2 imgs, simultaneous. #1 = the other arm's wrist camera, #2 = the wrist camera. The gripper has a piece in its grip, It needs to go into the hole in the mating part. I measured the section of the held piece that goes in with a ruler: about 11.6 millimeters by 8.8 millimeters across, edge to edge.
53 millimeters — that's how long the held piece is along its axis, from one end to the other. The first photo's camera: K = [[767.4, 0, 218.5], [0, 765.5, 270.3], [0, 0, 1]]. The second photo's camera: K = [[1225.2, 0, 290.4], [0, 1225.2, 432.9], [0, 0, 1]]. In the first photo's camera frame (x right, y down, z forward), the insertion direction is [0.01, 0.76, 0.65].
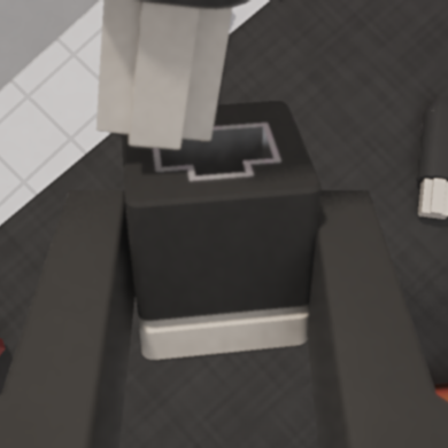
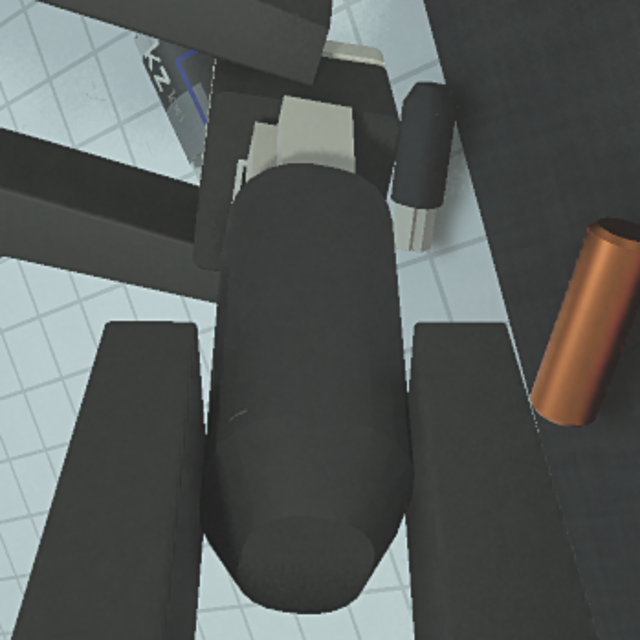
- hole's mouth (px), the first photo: (214, 146)
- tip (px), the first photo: (152, 121)
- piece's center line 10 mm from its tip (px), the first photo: (163, 29)
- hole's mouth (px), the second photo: (294, 197)
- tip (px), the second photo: (305, 152)
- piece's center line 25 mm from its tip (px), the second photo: (305, 311)
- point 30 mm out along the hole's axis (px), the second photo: (303, 346)
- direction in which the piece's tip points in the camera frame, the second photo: [0.01, -0.70, 0.72]
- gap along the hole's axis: 4 mm
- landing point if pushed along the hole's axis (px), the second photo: (304, 138)
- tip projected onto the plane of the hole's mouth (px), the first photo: (155, 150)

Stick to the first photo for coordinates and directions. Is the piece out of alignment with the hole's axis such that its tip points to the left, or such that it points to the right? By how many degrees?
left, 9°

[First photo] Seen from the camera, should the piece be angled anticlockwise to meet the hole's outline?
Yes

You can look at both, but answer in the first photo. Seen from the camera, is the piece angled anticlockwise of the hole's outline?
No

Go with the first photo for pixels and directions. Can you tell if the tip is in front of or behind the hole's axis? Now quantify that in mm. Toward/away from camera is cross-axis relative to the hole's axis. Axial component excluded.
0 mm

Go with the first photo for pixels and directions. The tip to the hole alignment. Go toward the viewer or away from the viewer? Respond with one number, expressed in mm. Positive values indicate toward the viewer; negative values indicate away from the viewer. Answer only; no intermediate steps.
0

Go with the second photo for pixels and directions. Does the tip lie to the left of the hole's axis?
no

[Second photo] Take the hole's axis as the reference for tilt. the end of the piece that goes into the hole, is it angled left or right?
right
